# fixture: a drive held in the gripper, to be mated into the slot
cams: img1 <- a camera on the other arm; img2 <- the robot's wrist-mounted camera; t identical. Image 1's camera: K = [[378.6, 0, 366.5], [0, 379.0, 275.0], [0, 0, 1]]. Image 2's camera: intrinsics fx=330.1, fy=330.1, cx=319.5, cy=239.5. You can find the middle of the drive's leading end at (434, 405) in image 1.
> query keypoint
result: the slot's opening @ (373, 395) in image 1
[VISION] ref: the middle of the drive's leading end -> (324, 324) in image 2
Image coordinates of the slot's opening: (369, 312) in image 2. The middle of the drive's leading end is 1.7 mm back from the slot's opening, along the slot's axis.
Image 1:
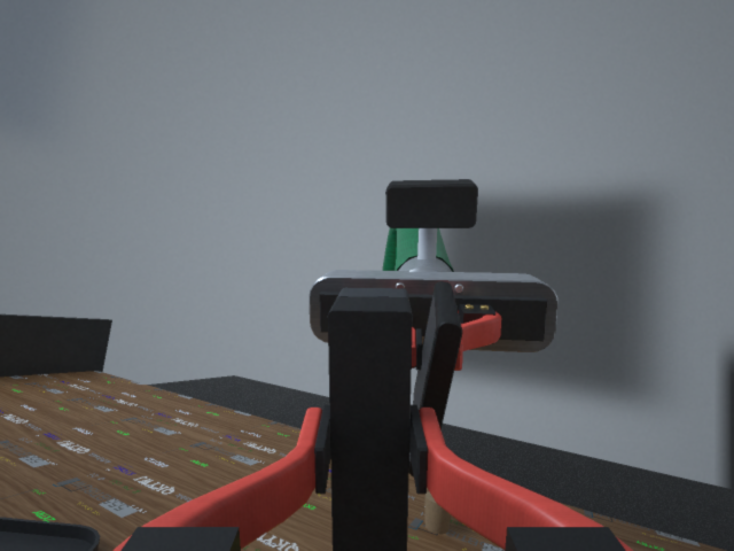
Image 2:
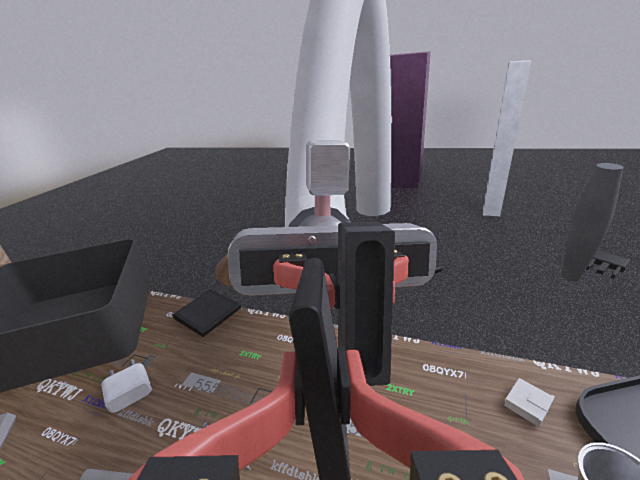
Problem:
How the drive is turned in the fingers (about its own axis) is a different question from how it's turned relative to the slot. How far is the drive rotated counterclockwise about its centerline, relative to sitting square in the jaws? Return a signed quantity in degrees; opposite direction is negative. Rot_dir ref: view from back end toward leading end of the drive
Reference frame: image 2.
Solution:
9

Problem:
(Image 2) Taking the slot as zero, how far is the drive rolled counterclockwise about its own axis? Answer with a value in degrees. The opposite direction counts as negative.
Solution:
9

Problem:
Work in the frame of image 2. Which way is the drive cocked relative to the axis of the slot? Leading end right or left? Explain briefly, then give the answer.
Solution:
Leading end at (324, 324)
50 mm back along its center line: (322, 398)
If it were straight, that would be at (339, 403)
The difference has a component of 14.6 px left
At about 3.54 px/mm, that's 14.6 / 3.54 = 4.1 mm
Its back end leans asin(4.1 / 50) = 5° that way, so its leading end points right
So: right

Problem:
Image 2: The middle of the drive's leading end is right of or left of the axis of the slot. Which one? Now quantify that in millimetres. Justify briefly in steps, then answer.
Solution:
Leading end at (324, 324), slot at (369, 312)
Gap along the axis ≈ 1.7 mm
Pushed straight in, it lands at (323, 323)
Its miss has a component of 46.7 px left
Scale that way ≈ 2.29 px/mm
Offset = 46.7 / 2.29 = 20.4 mm
So: 20.4 mm left
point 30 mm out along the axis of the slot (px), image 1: (376, 358)
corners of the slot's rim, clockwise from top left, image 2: (355, 241), (385, 240), (382, 377), (354, 379)
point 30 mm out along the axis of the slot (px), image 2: (388, 347)
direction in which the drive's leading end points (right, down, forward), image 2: [0.02, -0.16, 0.99]
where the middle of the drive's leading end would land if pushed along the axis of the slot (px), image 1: (434, 408)

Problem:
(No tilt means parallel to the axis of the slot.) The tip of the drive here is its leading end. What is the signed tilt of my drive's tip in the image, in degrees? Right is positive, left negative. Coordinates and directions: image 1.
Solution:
-6°

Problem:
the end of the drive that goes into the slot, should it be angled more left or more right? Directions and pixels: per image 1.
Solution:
right
